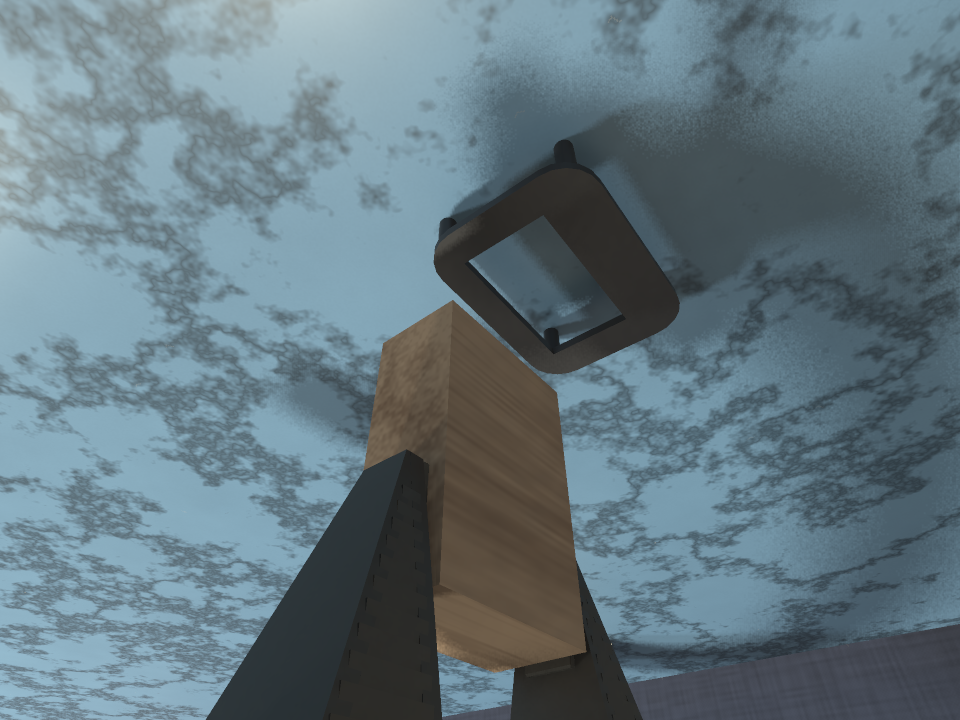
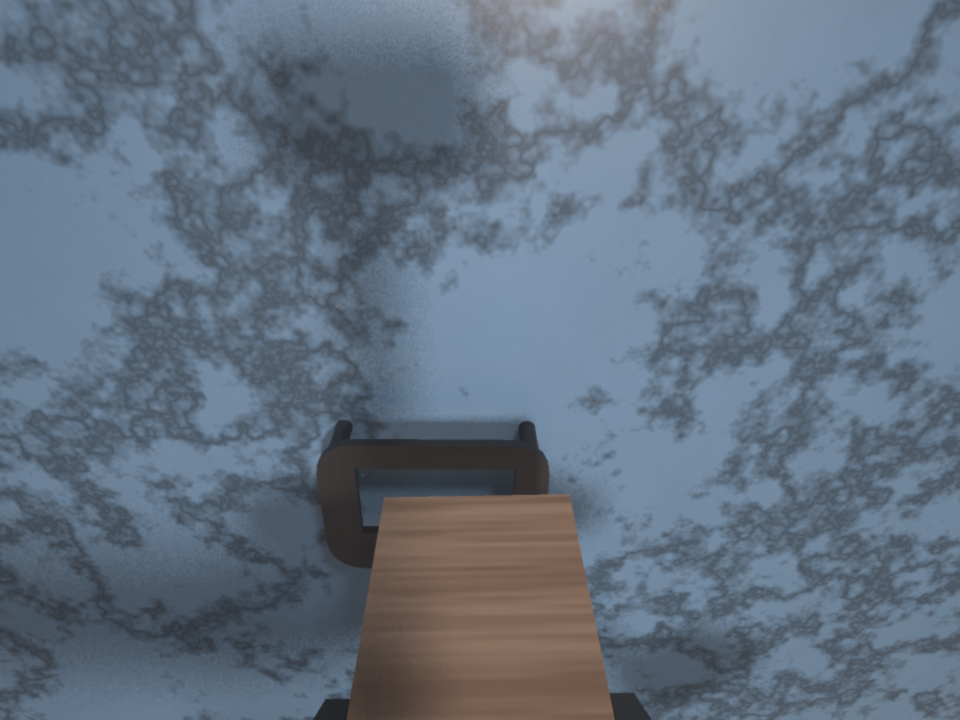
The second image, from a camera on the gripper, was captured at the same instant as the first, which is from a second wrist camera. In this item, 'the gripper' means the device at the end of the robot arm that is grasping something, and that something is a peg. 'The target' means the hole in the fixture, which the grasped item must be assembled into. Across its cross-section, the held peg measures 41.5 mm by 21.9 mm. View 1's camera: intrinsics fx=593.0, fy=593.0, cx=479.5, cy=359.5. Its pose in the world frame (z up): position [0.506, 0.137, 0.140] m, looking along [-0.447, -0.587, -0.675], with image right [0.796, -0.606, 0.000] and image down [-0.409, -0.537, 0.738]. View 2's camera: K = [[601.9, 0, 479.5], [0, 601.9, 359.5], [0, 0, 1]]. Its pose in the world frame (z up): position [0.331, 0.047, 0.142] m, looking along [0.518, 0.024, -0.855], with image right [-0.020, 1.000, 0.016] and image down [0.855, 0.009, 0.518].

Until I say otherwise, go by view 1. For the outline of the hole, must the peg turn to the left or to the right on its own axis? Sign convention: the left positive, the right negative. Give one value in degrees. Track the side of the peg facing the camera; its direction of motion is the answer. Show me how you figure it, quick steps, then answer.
Across its leading end, its midline runs from (441,386) to (509,350)
Matched to the hole, that would run from (440,386) to (510,350)
So it's rolled about 2° to the left
So: -2
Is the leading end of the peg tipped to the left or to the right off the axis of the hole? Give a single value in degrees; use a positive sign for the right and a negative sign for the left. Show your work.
Leading end at (474,369)
50 mm back along its center line: (472,563)
If it were straight, that would be at (472,563)
The difference has a component of 0.0 px to the right
At about 5.19 px/mm, that's 0.0 / 5.19 = 0.0 mm
Its tail end leans asin(0.0 / 50) = 0° that way
So: 0
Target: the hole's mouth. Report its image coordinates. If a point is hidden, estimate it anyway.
(549,292)
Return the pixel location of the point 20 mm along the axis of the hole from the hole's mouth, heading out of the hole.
(555,344)
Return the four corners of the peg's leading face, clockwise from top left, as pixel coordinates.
(383,343), (452,299), (557,392), (490,424)
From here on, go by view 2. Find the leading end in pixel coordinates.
(477,530)
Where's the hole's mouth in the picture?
(436,502)
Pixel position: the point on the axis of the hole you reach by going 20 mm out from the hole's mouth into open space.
(432,558)
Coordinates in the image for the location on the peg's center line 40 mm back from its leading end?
(480,703)
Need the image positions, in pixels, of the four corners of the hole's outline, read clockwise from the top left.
(354,469), (515,469), (511,533), (361,532)
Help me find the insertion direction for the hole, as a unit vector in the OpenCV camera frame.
[-0.02, -0.52, 0.86]
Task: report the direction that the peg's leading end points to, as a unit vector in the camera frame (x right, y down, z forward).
[-0.02, -0.52, 0.86]
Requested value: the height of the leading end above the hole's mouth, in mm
26.8 mm
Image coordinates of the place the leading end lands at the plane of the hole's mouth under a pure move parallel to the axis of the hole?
(476,455)
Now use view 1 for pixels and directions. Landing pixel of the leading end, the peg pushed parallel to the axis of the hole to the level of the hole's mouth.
(474,297)
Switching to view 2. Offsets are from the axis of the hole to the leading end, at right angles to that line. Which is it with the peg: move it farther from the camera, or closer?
Move it farther from the camera, 17.7 mm.
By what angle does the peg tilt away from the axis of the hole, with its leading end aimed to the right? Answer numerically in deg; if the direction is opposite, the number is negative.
0
